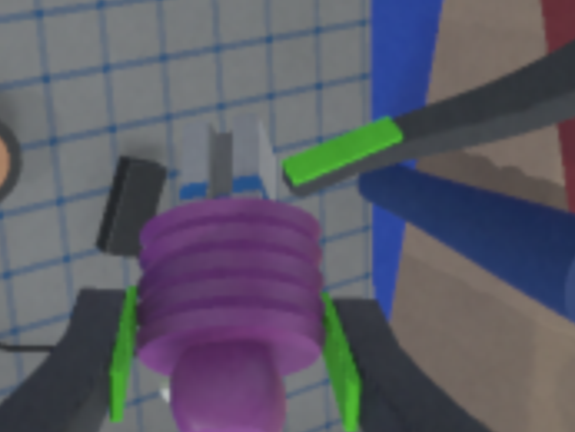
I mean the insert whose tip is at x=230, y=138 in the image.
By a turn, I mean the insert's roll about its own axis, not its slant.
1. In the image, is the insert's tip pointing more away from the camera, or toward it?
away
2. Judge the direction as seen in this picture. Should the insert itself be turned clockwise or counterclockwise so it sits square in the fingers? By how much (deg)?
clockwise, 18°
